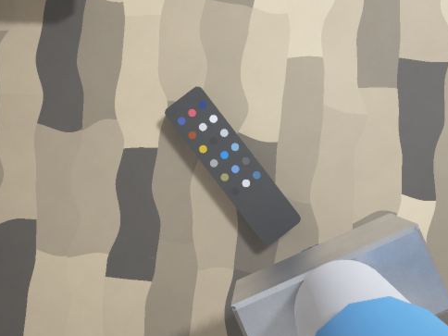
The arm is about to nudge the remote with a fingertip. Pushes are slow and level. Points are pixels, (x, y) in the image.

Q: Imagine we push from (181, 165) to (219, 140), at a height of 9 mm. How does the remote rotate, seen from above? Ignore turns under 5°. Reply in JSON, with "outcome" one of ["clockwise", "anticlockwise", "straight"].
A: {"outcome": "clockwise"}
